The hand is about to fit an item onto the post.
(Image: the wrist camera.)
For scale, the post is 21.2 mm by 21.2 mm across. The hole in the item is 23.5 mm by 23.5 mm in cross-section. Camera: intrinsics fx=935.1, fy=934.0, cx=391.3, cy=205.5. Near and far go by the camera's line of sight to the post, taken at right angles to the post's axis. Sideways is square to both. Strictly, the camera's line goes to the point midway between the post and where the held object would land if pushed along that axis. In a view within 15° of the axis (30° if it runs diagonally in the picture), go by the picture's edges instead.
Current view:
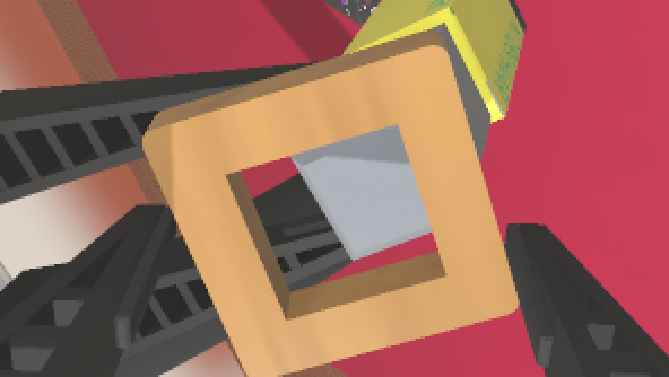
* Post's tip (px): (375, 192)
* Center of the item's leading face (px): (340, 202)
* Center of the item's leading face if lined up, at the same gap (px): (354, 237)
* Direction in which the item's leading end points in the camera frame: [-0.02, -0.43, 0.90]
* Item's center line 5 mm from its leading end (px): (339, 218)
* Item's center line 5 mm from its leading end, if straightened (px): (332, 219)
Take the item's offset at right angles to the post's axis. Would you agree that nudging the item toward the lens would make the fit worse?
Yes
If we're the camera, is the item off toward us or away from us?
toward us
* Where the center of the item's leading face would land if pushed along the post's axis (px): (362, 160)
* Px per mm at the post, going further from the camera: 5.5
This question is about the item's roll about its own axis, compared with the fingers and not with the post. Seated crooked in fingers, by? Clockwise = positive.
-21°
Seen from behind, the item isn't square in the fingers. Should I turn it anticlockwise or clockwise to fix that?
clockwise
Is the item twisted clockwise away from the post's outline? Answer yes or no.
Yes
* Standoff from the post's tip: 14.2 mm
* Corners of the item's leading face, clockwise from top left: (149, 113), (440, 25), (514, 283), (256, 353)
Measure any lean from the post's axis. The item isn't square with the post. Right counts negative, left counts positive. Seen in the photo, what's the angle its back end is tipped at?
-10°
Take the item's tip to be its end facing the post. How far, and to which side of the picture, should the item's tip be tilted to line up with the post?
10° to the right
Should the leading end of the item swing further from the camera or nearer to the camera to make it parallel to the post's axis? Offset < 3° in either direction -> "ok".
Nearer
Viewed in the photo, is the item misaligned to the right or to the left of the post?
Left
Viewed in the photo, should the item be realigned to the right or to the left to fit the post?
Right
